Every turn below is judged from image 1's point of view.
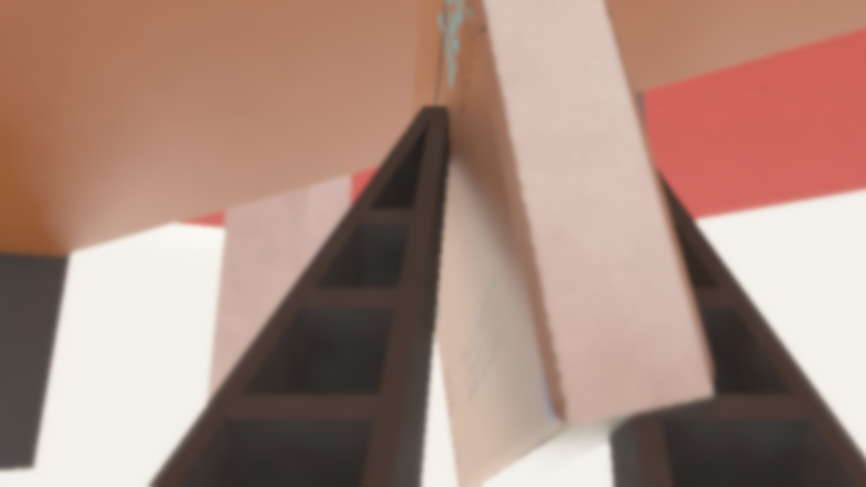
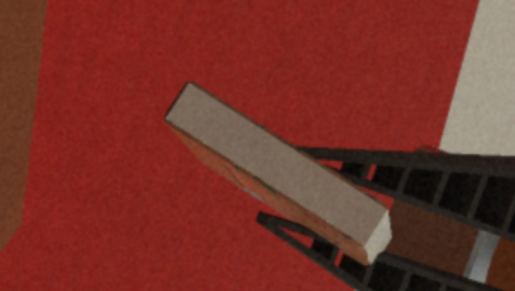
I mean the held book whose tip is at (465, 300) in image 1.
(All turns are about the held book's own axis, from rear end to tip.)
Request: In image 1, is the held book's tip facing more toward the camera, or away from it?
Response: Away

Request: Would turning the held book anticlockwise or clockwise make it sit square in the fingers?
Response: Clockwise
